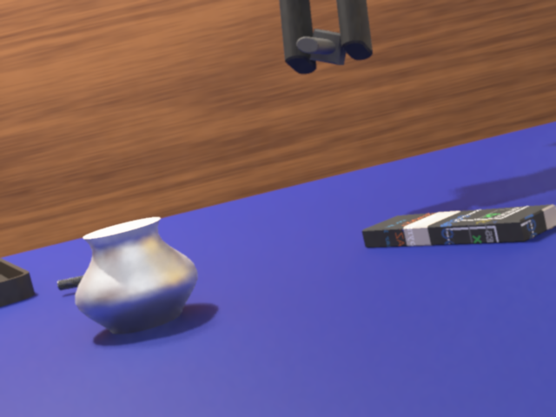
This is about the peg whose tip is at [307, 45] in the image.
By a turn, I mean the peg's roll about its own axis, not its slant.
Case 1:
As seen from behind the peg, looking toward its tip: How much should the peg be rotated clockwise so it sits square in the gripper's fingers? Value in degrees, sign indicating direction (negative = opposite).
23.8
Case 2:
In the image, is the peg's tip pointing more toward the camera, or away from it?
Toward
